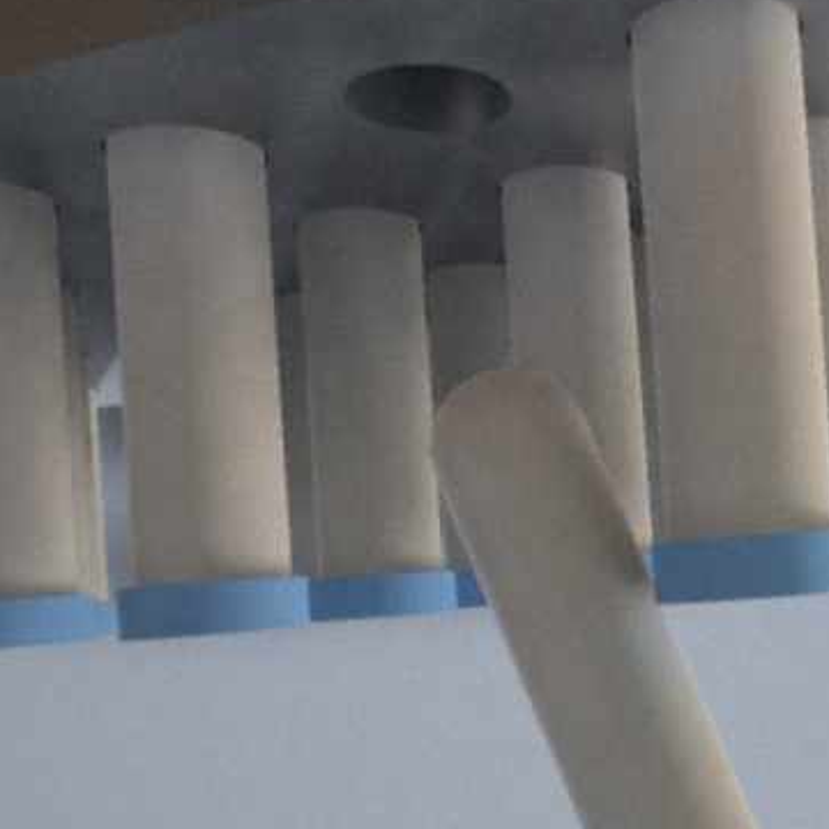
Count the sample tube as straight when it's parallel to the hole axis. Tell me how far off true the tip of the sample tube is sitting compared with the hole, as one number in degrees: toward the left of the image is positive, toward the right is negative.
18°

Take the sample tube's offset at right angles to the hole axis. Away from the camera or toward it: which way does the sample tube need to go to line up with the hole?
away

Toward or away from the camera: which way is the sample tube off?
Toward the camera

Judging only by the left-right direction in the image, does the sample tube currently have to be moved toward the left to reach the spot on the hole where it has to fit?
Yes

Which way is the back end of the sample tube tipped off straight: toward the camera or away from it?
The back end is tipped toward the camera.

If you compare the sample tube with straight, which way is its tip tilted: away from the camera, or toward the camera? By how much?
Away from the camera, 5 degrees

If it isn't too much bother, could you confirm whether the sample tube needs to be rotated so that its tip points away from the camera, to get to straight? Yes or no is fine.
No
